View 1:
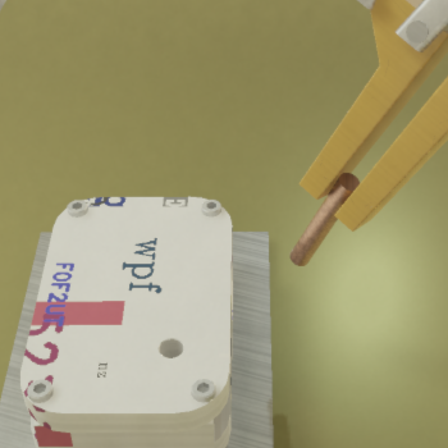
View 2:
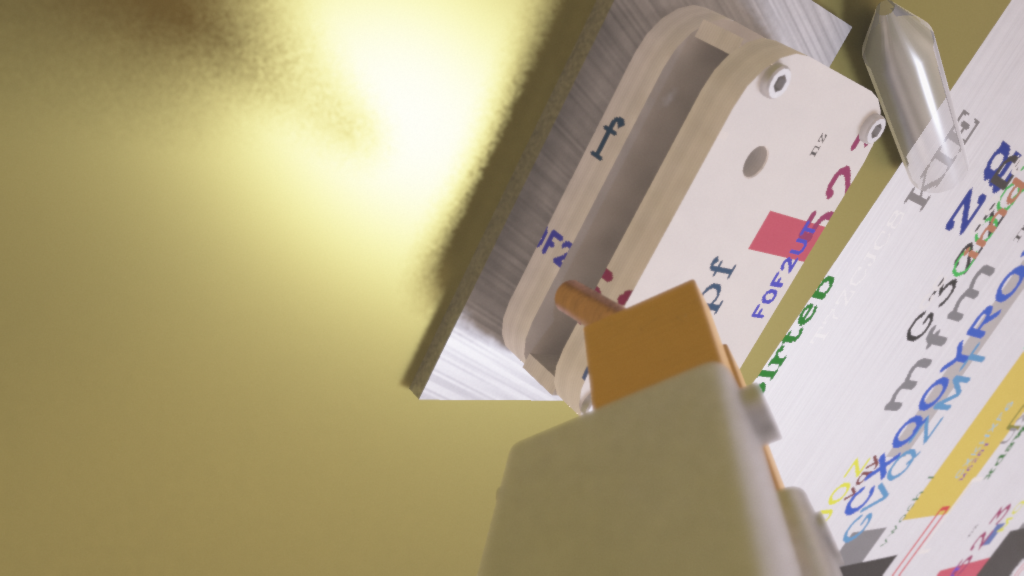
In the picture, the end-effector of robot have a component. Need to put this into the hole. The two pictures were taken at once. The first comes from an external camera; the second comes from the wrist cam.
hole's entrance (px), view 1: (171, 348)
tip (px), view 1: (299, 257)
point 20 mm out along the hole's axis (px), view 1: (166, 286)
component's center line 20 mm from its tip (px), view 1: (329, 212)
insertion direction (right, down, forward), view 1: [0.00, 0.76, 0.65]
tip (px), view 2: (570, 296)
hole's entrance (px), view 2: (755, 162)
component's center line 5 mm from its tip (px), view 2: (586, 306)
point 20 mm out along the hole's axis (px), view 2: (855, 220)
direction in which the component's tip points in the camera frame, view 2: [-0.43, -0.28, 0.86]
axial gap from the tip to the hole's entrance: 2.1 mm
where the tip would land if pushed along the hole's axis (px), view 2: (561, 289)
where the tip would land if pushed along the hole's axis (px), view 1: (299, 263)
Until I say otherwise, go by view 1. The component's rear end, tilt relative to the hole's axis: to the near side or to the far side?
near side
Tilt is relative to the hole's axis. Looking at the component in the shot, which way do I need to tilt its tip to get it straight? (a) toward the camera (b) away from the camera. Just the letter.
a
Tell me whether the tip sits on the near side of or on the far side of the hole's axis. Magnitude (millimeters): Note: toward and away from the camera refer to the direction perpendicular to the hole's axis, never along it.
26.7 mm to the far side
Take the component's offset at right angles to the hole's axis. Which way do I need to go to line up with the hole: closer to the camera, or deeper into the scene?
Closer to the camera.
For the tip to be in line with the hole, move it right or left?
left
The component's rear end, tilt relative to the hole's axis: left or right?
right
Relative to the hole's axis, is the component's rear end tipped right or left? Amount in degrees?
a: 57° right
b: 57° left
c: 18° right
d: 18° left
c
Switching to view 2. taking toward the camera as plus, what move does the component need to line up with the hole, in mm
-23.8 mm
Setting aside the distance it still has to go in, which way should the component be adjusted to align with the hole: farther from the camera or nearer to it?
Farther
